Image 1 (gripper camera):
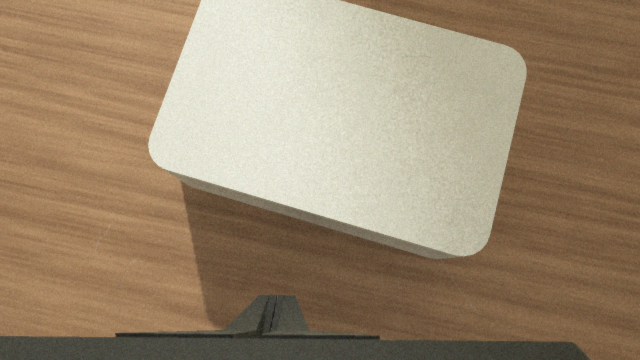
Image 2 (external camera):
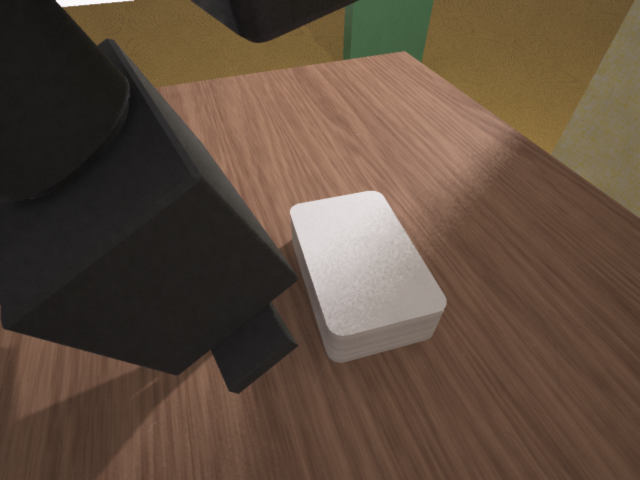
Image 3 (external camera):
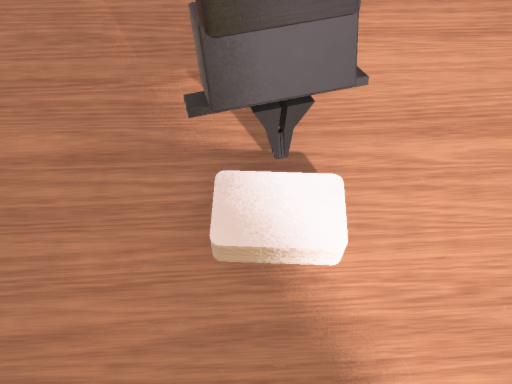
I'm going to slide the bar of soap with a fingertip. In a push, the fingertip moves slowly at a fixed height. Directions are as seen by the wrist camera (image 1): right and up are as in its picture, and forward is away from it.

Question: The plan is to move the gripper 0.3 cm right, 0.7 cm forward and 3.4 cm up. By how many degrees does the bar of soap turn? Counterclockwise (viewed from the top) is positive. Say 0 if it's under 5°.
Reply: -9

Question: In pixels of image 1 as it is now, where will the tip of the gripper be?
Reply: [292, 163]

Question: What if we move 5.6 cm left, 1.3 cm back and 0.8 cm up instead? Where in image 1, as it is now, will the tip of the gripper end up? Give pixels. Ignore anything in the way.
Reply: [8, 284]

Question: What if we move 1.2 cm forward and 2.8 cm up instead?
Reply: [281, 186]

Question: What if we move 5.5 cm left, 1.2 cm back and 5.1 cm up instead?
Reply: [14, 80]

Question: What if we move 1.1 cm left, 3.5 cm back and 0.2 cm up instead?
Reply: [193, 351]
